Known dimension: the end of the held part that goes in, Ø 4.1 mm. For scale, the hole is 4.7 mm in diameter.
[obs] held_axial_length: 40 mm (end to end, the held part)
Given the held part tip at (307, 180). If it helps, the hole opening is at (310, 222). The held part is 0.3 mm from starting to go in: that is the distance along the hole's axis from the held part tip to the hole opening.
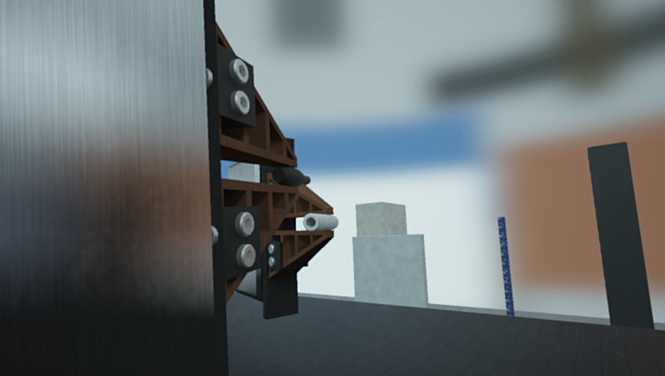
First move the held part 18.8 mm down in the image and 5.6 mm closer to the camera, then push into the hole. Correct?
Not yet. Tilt the held part's back end 3° up in the image and 5° farther from the camera, pivoting on its leading end. Then make that move, and slide it straight in.
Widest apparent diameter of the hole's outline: 10 px
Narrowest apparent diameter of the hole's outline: 10 px
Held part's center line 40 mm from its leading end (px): (278, 175)
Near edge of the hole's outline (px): (315, 223)
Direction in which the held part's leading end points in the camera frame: [0.18, 0.00, 0.98]
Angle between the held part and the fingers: 10°
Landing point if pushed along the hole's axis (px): (307, 180)
